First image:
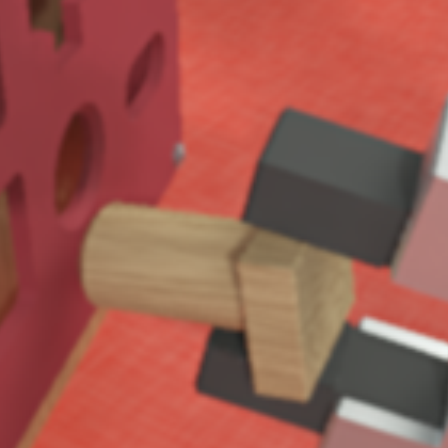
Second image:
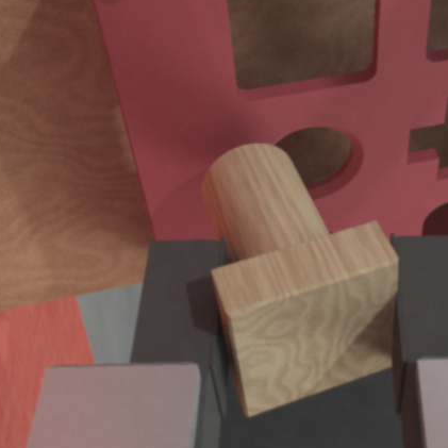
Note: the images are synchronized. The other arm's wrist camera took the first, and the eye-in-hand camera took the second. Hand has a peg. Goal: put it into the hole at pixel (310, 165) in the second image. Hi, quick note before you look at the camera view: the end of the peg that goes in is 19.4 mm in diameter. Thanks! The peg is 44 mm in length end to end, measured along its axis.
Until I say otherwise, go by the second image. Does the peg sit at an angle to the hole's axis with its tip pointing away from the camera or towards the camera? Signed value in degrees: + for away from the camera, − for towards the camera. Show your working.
If it were straight, the peg would be seen about 48° from end-on
It's seen about 43° from end-on
Its back end leans 48 - 43 = 5° towards the camera, so its tip points away from the camera
So: +5
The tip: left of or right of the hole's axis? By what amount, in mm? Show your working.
Tip at [245, 175], hole at [310, 165]
Gap along the axis ≈ 5.1 mm
Pushed straight in, it lands at [241, 158]
Its miss has a component of 64.9 px left
Scale that way ≈ 4.69 px/mm
Offset = 64.9 / 4.69 = 13.8 mm
So: Left, 13.8 mm
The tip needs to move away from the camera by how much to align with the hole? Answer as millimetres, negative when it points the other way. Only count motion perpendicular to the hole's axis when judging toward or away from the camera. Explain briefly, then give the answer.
The second image: tip at [245, 175], hole at [310, 165]
The first image: tip at [100, 254], hole at [80, 166]
Let g be the gap along the axis, d the offset away from the second image's camera, and s the offset to the right in the second image
s ≈ -13.8 mm
In the second image it looks -1.8 mm out along the axis: 0.75 g + 0.66 d + 0.03 s = -1.8
In the first image it looks 15.5 mm across the axis (down is positive): -0.68 d - 0.73 s = 15.5
Solving: g = 5.2 mm, d = -8.0 mm
So: +8.0
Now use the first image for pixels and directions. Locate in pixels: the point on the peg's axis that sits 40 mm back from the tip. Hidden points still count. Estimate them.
[304, 283]
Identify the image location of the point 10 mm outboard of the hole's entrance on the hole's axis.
[133, 174]
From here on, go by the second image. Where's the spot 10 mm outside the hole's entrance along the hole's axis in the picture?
[321, 199]
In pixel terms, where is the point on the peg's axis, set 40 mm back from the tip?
[310, 322]
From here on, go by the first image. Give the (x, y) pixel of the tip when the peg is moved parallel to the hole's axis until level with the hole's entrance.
[74, 249]
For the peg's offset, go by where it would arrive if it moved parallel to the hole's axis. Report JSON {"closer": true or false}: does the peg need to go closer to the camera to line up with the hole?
{"closer": true}
